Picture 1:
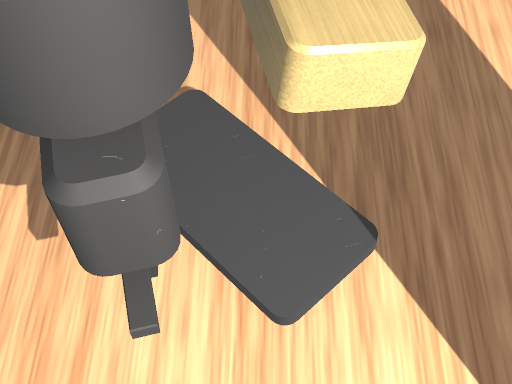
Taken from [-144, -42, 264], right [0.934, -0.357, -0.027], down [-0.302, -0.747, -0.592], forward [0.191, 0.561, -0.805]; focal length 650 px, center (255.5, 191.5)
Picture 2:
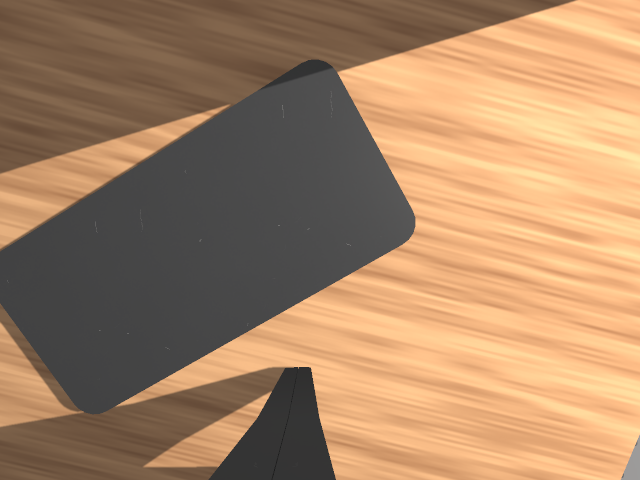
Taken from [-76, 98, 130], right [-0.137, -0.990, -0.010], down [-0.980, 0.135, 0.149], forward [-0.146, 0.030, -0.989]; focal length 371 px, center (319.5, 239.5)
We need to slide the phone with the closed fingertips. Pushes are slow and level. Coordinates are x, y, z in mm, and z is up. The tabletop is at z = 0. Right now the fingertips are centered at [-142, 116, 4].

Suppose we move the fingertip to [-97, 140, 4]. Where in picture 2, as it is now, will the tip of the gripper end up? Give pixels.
[213, 260]

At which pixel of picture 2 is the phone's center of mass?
[200, 248]

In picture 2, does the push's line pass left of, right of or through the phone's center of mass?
Through it

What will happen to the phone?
It slides along with almost no turn.

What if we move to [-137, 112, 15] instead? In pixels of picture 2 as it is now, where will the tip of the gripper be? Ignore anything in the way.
[308, 371]

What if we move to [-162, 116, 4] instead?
[306, 422]

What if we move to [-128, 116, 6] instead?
[292, 336]
